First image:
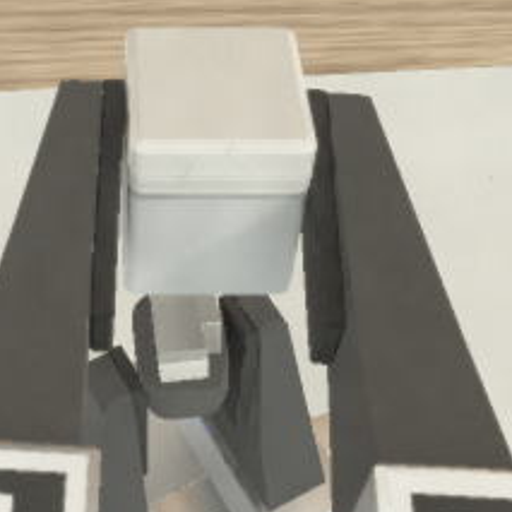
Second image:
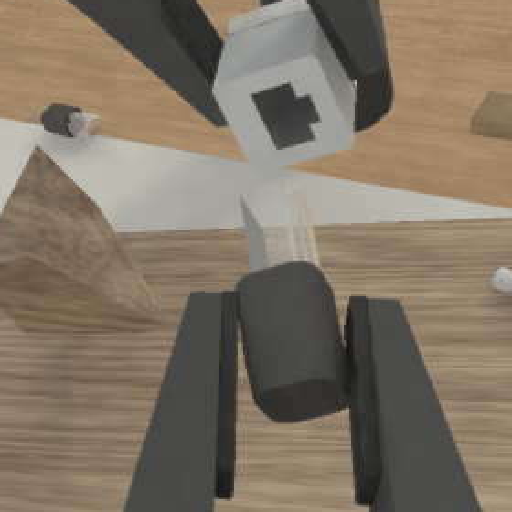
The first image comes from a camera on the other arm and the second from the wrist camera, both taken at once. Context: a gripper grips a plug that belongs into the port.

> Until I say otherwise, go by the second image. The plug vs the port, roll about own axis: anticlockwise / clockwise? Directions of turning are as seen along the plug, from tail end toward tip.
Clockwise
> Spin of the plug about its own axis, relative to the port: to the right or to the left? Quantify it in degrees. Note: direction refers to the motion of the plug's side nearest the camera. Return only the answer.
4° right
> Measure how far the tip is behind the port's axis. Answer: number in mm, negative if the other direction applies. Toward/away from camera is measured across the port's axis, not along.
+3.4
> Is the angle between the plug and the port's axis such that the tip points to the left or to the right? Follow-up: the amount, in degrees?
15° left
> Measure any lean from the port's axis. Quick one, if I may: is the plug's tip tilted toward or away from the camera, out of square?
Toward
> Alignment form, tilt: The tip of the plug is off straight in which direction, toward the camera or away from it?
The tip is off straight by 15° toward the camera.
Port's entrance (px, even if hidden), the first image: [201, 228]
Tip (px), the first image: [177, 308]
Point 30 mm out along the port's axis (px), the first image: [185, 373]
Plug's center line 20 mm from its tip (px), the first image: [180, 349]
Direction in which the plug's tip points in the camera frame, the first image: [-0.09, -0.46, -0.89]
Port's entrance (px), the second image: [283, 117]
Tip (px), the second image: [271, 206]
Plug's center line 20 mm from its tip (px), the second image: [289, 317]
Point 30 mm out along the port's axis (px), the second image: [266, 232]
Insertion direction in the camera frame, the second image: [0.13, -0.68, 0.72]
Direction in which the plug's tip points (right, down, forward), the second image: [-0.10, -0.85, 0.51]
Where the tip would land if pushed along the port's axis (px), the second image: [281, 133]
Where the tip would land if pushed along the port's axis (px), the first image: [186, 208]
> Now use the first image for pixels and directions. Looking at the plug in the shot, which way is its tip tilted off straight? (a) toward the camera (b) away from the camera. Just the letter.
a
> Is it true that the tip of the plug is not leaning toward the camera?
No
